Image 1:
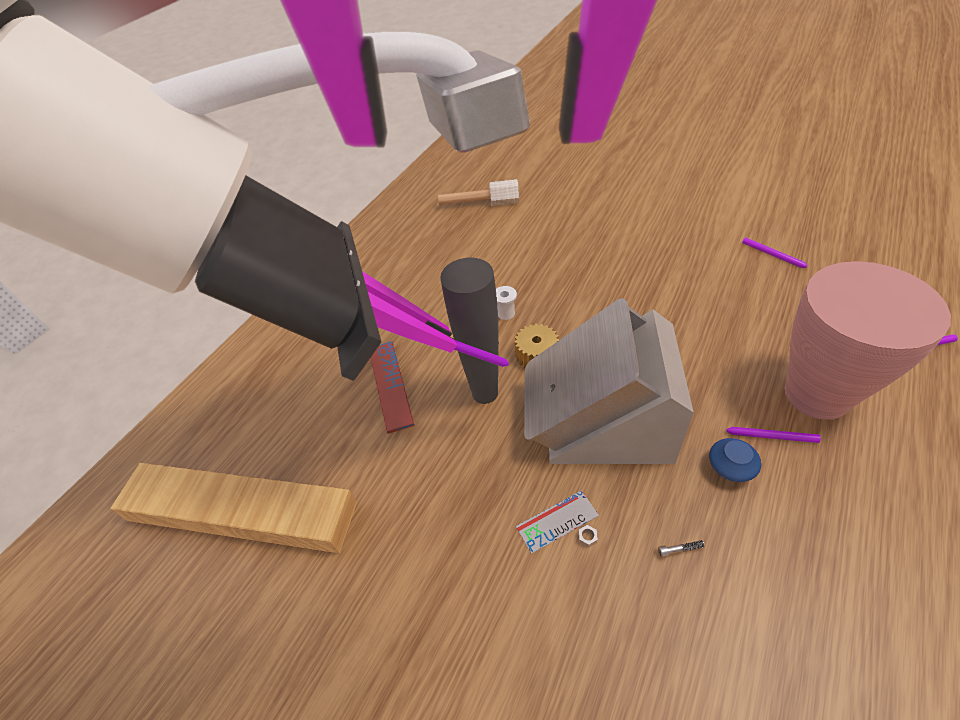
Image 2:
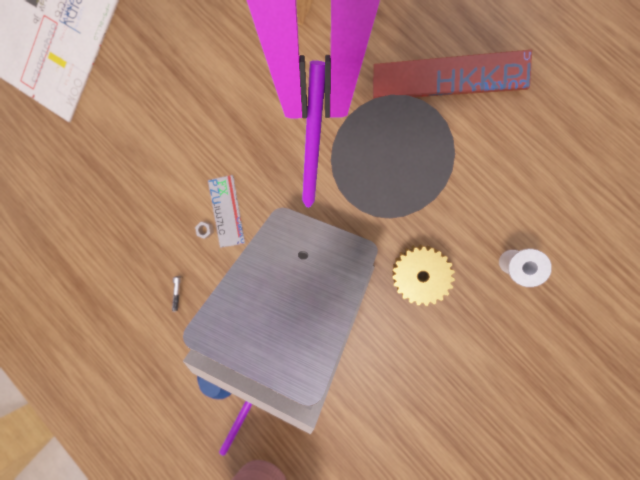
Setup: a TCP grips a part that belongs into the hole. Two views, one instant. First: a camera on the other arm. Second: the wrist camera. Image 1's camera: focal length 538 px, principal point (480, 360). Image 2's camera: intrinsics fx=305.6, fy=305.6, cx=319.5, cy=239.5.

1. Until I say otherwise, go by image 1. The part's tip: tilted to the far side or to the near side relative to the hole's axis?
Near side
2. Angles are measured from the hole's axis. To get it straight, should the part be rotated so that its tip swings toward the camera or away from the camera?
Away from the camera
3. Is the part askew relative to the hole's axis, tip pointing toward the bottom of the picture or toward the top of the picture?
Up
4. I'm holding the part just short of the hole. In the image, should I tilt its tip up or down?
Down
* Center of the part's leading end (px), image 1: (508, 364)
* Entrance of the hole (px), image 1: (552, 388)
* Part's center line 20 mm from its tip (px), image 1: (477, 353)
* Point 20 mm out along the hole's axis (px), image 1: (527, 373)
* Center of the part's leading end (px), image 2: (308, 205)
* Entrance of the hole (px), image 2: (303, 255)
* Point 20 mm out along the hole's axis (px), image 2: (305, 229)
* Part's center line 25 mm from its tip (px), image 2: (312, 148)
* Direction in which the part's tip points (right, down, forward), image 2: [-0.08, 0.73, 0.68]
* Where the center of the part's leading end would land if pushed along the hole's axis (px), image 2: (303, 254)
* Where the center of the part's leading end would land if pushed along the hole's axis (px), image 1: (551, 388)
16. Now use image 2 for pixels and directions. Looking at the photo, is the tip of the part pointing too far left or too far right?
It's pointing too far right.
